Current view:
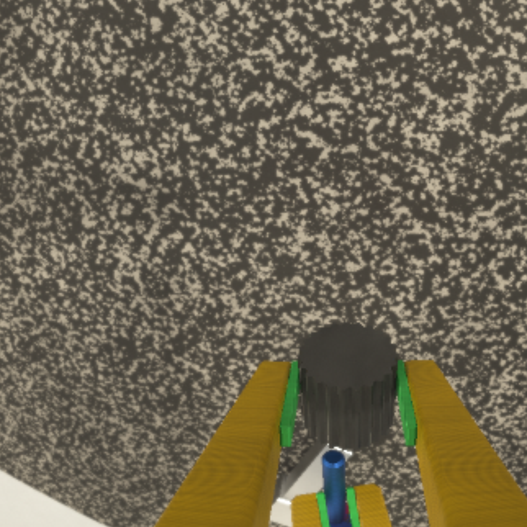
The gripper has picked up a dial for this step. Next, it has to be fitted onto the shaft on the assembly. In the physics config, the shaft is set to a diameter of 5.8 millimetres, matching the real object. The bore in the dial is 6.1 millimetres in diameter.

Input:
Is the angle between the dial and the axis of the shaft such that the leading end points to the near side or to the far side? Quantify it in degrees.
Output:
Near side, 3 deg
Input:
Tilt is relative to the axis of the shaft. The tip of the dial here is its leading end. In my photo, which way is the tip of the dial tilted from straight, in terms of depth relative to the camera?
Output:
Toward the camera
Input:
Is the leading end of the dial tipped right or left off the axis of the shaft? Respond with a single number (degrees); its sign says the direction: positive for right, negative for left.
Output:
0
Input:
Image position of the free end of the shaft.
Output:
[333, 457]
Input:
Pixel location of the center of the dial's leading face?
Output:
[348, 415]
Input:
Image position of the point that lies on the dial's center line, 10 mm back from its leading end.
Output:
[348, 385]
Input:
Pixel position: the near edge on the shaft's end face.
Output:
[333, 463]
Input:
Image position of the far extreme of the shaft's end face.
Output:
[333, 450]
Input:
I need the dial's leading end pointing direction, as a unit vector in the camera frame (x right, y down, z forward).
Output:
[0.00, 0.87, 0.49]
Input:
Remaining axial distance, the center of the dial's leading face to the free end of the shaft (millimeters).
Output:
15.6 mm
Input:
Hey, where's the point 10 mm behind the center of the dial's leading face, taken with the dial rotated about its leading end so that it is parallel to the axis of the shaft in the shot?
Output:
[347, 386]
